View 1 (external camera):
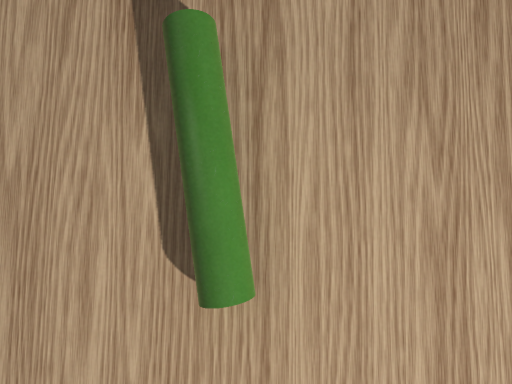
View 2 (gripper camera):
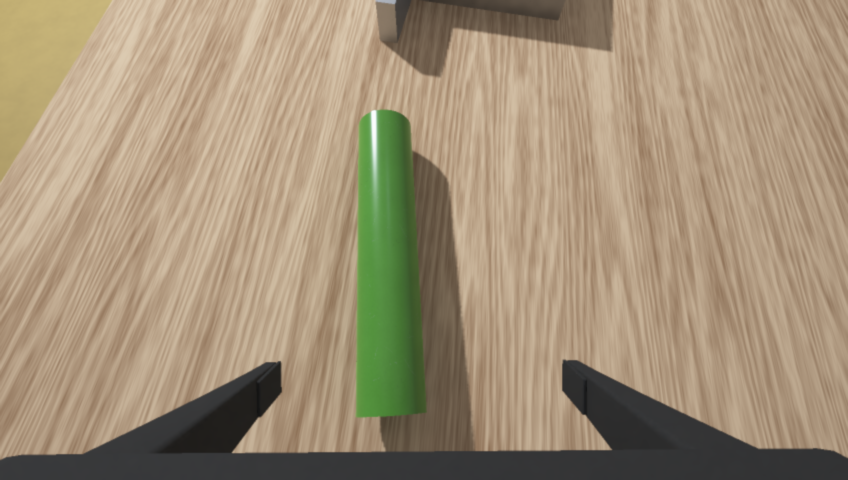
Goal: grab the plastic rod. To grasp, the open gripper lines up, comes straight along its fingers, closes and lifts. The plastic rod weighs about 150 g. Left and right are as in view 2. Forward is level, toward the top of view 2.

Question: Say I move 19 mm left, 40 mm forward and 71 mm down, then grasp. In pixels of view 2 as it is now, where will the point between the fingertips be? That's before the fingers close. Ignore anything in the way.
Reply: (390, 308)

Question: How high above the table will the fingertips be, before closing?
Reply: 4 mm

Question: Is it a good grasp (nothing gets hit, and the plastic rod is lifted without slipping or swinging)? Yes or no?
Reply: Yes
